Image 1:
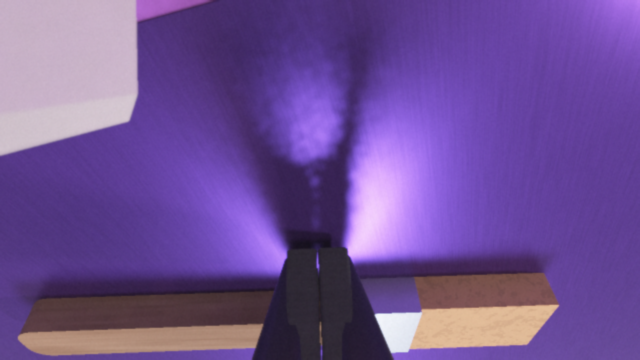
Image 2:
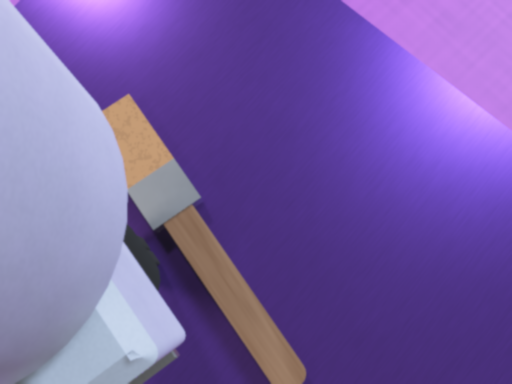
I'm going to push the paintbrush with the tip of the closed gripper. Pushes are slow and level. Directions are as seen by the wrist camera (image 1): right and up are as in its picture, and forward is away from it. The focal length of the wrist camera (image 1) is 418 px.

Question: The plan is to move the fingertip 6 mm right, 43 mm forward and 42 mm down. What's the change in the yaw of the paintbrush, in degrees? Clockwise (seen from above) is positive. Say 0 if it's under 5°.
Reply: 22

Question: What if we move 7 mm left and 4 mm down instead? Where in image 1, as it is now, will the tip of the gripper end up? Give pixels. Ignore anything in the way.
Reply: (294, 276)
